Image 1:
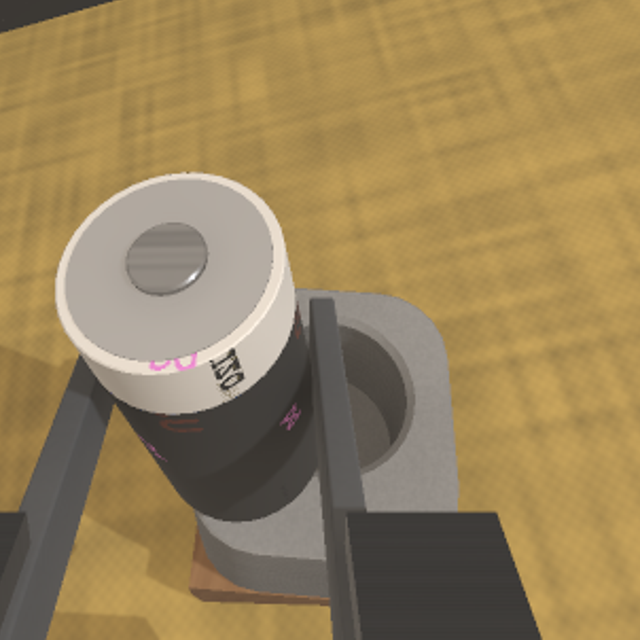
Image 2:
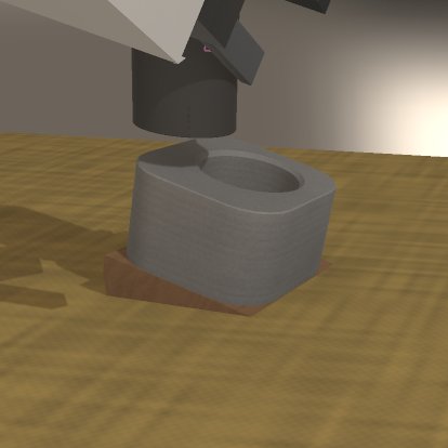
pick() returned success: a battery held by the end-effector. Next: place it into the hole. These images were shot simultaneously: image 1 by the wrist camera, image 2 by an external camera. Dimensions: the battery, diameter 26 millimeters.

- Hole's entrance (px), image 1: [330, 390]
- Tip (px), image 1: [242, 434]
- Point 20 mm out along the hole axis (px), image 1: [337, 338]
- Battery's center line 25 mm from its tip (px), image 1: [212, 363]
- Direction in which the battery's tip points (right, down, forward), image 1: [0.14, 0.67, 0.73]
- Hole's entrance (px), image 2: [251, 170]
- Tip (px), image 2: [185, 126]
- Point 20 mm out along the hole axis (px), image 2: [262, 102]
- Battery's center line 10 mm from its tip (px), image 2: [185, 88]
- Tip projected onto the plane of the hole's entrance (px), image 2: [180, 161]
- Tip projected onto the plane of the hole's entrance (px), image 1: [244, 456]
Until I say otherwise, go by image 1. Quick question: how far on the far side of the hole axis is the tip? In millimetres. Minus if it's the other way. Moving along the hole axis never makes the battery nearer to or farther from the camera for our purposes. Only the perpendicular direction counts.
-12.4
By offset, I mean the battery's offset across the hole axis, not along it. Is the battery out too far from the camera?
No
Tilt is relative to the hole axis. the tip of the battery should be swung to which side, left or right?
left
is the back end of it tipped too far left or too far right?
left
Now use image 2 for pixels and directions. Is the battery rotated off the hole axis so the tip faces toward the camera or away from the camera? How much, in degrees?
Toward, 4.5°
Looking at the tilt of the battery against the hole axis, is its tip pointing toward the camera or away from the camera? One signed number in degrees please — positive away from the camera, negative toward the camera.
-4.5
